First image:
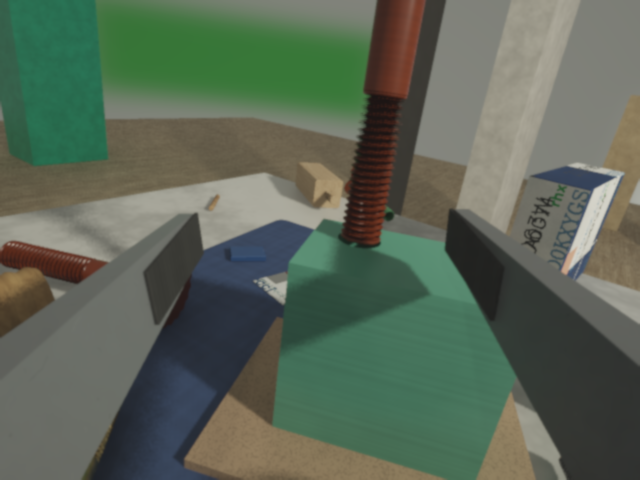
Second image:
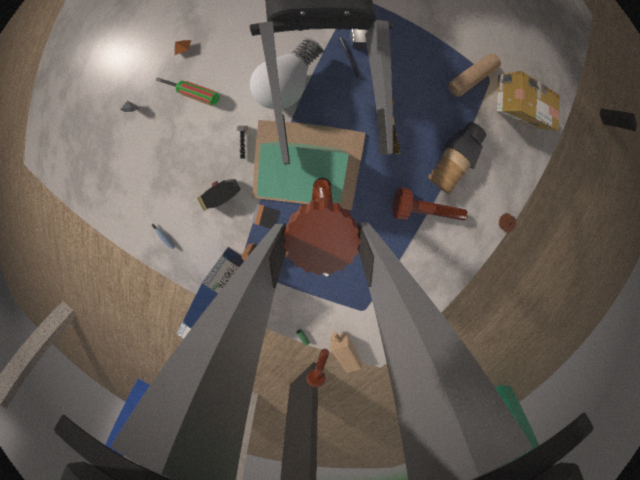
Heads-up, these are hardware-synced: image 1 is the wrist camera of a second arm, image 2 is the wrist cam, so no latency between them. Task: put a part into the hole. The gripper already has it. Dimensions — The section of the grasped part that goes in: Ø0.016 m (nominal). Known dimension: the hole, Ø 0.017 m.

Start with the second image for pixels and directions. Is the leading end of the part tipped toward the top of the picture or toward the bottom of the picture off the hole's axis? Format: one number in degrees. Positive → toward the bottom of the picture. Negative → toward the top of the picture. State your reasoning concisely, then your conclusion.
Leading end at (322, 187)
50 mm back along its center line: (321, 207)
If it were straight, that would be at (322, 202)
The difference has a component of 4.3 px toward the bottom of the picture
At about 1.39 px/mm, that's 4.3 / 1.39 = 3.1 mm
Its rear end leans asin(3.1 / 50) = 4° that way, so its leading end points toward the top of the picture
So: -4

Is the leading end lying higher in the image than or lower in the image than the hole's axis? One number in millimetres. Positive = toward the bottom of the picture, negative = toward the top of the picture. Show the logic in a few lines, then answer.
Leading end at (322, 187), hole at (322, 186)
Gap along the axis ≈ 0.6 mm
Pushed straight in, it lands at (322, 186)
Its miss has a component of 0.0 px toward the bottom of the picture
Scale that way ≈ 1.09 px/mm
Offset = 0.0 / 1.09 = 0.0 mm
So: 0.0
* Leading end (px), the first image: (360, 238)
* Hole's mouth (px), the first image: (359, 239)
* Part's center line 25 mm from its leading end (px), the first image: (371, 174)
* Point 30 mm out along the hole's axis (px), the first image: (372, 163)
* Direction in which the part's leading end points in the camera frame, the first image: [-0.13, 0.94, 0.32]
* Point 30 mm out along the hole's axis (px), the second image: (322, 195)
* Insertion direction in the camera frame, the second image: [0.01, -0.43, 0.90]
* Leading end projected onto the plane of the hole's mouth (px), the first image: (360, 239)
